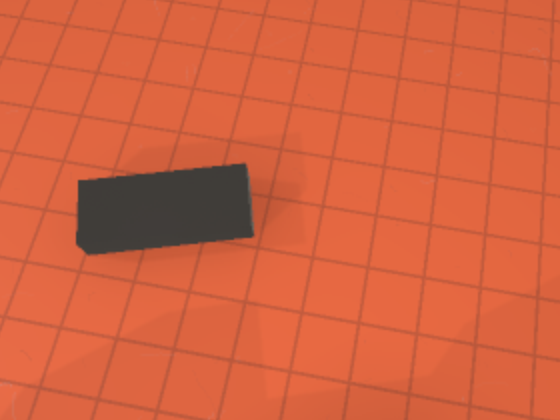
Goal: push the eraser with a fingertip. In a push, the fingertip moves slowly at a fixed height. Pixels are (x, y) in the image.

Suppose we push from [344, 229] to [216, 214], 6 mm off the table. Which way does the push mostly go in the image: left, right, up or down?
left

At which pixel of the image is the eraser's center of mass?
[167, 209]

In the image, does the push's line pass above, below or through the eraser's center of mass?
Through it

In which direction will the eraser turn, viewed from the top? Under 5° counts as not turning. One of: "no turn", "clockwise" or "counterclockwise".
no turn
